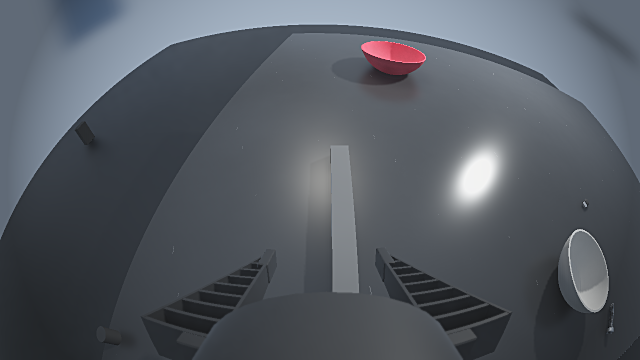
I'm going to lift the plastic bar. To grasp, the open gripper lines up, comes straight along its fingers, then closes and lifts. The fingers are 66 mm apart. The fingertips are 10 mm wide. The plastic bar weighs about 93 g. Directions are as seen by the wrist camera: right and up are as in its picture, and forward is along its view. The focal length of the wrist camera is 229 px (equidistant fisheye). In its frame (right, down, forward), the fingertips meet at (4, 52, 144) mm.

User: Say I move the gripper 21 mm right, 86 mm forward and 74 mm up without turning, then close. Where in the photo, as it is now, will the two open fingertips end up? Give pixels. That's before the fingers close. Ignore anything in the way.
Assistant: (311, 158) and (375, 158)

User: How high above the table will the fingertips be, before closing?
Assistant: 63 mm

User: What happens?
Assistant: The fingers miss it, and close on air.

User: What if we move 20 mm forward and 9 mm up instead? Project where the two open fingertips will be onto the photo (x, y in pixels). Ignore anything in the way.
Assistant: (280, 237) and (369, 236)

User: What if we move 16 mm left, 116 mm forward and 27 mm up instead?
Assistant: (281, 202) and (338, 201)
